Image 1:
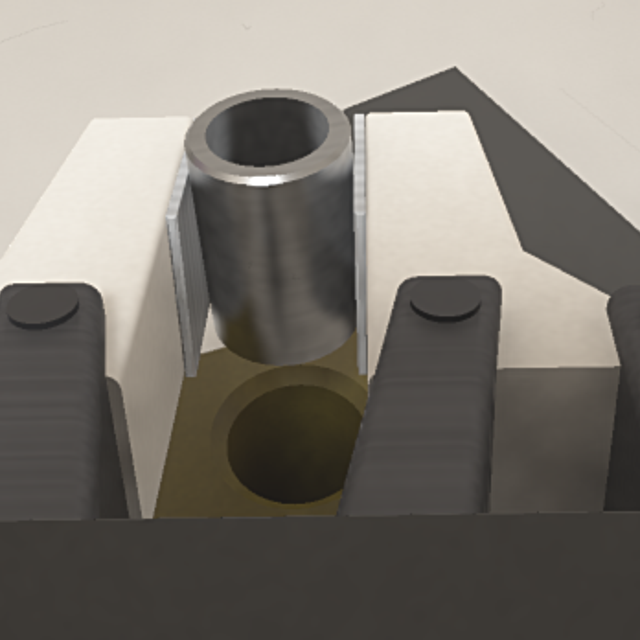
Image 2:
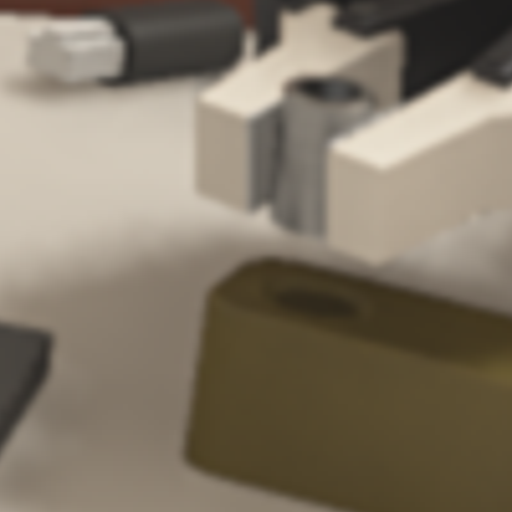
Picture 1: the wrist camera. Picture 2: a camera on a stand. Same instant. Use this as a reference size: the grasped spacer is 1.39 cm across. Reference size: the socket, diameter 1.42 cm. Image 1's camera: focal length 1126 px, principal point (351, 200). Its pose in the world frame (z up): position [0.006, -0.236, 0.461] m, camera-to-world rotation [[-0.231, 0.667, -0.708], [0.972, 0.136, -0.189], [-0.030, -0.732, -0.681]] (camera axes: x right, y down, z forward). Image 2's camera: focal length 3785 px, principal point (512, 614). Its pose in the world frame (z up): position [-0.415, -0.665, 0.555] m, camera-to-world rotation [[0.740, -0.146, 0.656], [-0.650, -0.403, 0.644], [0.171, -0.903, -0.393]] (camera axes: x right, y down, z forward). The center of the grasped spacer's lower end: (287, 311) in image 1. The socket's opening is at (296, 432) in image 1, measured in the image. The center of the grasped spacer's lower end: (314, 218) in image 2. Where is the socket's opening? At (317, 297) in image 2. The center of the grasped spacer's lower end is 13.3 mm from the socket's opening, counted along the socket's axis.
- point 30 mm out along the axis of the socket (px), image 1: (273, 213)
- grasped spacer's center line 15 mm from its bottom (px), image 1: (273, 183)
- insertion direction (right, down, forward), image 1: [0.03, 0.73, 0.68]
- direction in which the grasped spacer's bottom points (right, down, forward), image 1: [0.05, 0.79, 0.61]
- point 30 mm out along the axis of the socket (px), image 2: (347, 107)
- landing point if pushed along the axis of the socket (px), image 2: (301, 302)
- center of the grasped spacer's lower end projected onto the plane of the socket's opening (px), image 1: (296, 398)

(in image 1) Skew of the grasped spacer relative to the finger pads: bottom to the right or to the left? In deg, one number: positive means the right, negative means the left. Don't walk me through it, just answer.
+1

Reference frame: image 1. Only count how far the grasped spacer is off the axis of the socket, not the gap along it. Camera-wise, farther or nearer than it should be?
Farther

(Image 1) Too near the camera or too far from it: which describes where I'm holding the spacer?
Too far from it.

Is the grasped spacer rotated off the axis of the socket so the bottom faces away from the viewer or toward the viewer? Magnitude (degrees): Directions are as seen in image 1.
5 deg toward

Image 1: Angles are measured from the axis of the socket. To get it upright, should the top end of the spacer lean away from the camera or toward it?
toward

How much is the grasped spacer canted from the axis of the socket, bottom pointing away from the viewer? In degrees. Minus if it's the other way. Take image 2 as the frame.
+5

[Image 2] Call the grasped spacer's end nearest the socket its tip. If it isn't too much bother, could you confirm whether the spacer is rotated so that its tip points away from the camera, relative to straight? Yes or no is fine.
Yes
